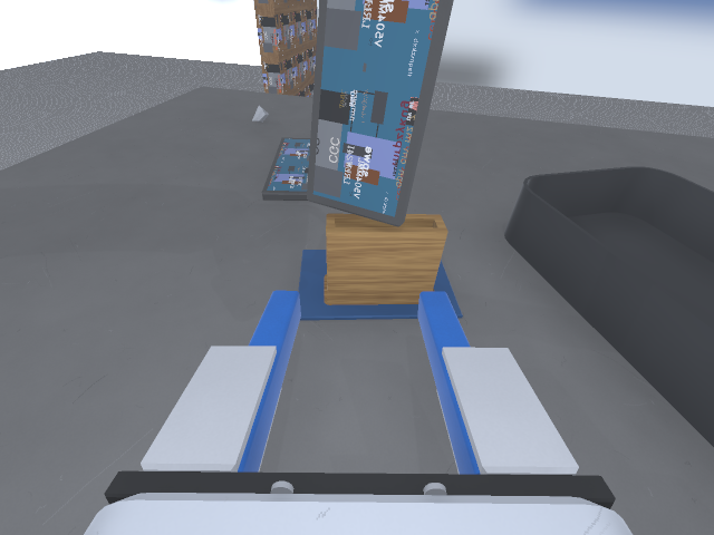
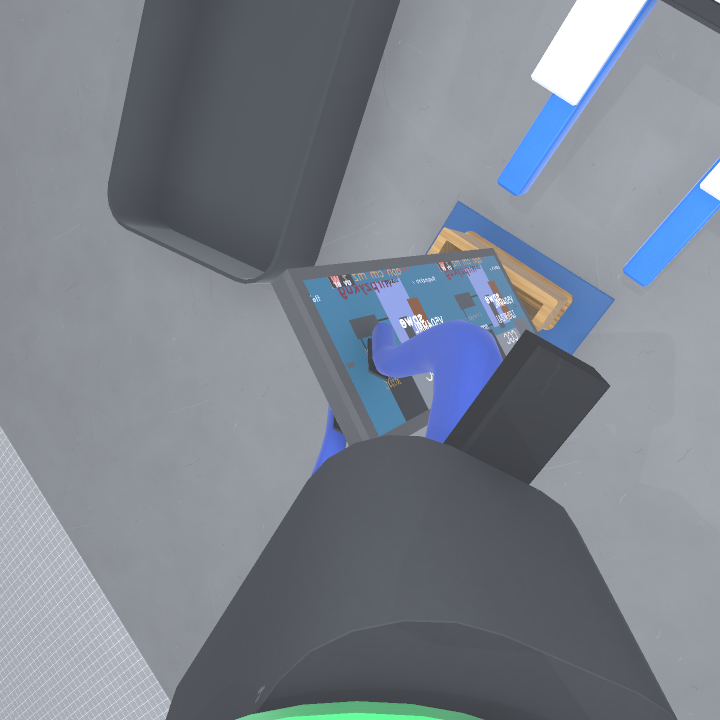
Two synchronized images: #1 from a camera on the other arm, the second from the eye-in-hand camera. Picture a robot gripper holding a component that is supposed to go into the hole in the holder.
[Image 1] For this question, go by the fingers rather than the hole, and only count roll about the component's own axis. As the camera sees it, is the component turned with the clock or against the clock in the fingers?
with
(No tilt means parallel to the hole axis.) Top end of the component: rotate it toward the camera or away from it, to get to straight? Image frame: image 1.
Toward
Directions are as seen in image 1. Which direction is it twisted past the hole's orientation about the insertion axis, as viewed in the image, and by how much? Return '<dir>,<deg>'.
clockwise,27
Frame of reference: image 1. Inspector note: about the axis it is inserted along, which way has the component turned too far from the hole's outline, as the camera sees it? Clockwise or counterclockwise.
clockwise
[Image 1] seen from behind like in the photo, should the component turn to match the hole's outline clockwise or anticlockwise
anticlockwise
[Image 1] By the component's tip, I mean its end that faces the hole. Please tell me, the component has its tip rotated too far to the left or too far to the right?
Too far to the left.
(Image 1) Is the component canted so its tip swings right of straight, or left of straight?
Left
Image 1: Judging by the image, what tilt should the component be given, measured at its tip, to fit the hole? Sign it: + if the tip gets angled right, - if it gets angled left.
5°
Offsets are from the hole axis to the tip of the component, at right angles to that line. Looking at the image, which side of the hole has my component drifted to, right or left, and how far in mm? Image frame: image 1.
Left, 17.1 mm
